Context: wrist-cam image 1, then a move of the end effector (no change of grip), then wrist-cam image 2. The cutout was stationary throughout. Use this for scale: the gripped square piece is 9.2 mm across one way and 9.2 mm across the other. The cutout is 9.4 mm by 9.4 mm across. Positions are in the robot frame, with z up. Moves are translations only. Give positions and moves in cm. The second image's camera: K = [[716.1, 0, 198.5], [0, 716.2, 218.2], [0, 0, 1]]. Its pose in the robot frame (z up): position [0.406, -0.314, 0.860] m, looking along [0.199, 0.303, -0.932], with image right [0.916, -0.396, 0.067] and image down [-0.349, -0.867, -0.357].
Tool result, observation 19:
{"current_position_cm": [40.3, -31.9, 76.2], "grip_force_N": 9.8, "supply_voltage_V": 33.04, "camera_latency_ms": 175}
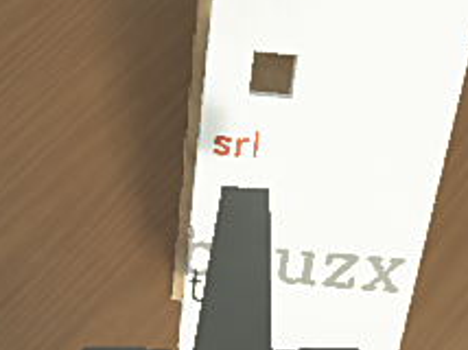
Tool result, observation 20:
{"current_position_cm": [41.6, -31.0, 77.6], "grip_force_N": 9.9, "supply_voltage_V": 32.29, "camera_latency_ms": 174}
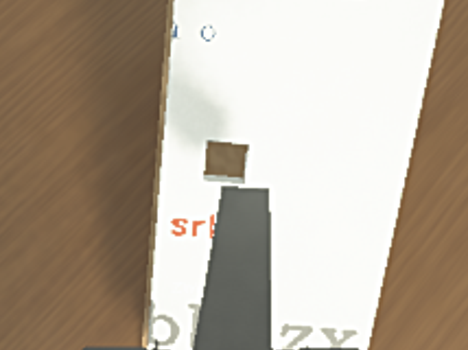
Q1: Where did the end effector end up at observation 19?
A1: [40.3, -31.9, 76.2]

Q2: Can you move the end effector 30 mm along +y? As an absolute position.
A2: [41.6, -28.0, 77.6]
